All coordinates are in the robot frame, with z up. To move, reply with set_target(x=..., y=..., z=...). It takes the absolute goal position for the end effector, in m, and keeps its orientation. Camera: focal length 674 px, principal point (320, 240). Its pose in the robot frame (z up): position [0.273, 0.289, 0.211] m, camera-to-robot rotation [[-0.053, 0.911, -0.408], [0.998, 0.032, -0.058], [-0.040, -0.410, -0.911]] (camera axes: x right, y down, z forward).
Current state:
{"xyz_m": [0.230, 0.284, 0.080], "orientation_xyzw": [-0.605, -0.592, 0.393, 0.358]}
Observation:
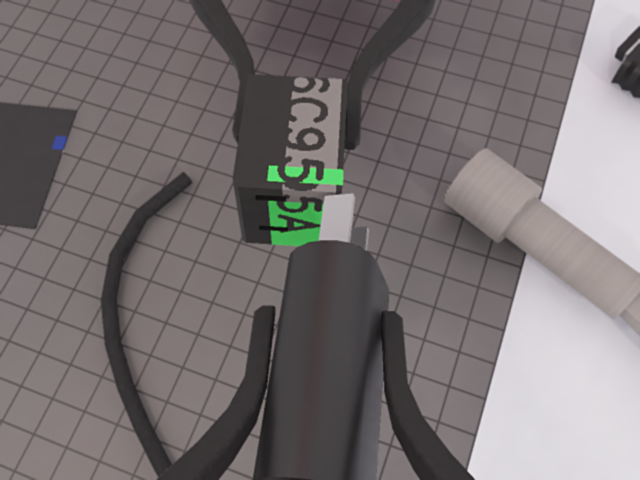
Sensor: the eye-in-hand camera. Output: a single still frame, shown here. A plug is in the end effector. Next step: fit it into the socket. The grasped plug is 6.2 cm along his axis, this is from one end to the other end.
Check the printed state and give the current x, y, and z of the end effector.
[0.230, 0.284, 0.080]
